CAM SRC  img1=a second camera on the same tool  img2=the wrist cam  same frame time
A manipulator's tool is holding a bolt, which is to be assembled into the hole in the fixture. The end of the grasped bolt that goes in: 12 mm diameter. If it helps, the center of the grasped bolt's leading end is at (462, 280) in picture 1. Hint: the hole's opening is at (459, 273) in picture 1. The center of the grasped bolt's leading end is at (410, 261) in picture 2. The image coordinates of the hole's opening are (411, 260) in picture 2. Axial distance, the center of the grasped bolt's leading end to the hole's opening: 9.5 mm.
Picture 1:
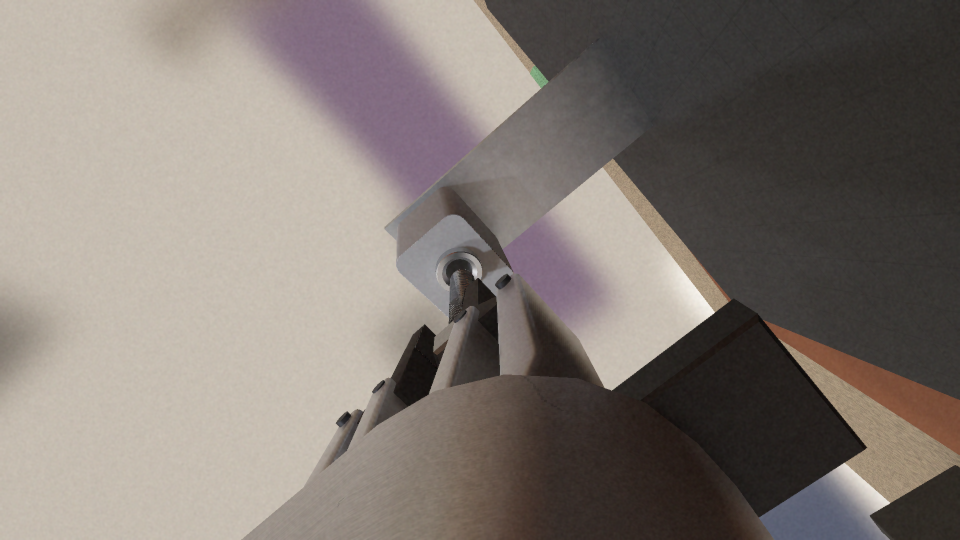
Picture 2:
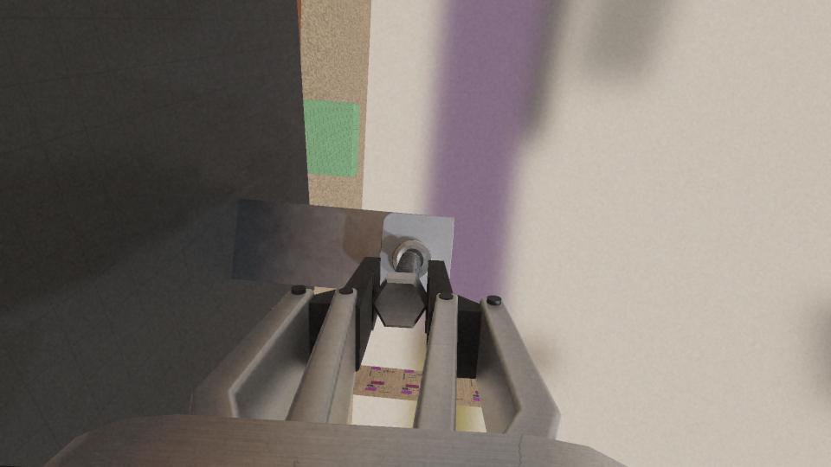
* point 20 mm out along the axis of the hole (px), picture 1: (464, 292)
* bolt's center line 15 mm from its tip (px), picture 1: (462, 292)
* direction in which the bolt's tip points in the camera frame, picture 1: [-0.05, -0.33, 0.94]
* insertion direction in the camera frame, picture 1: [-0.15, -0.43, 0.89]
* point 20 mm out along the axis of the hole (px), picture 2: (410, 262)
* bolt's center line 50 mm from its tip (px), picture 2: (404, 285)
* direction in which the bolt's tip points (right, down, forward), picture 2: [0.03, -0.14, 0.99]
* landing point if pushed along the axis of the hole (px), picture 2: (410, 260)
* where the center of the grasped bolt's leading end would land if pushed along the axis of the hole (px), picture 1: (460, 271)
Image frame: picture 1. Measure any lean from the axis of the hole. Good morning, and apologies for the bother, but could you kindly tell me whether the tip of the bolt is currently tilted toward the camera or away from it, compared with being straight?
Away
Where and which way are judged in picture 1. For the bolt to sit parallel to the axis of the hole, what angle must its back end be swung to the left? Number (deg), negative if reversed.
-4
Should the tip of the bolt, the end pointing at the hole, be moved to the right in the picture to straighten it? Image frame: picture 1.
No
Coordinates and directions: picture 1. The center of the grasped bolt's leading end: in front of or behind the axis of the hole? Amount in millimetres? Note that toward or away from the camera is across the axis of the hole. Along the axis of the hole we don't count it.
in front, 1 mm
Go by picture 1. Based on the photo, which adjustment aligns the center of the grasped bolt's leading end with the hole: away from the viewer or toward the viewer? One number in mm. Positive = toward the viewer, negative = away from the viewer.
-1
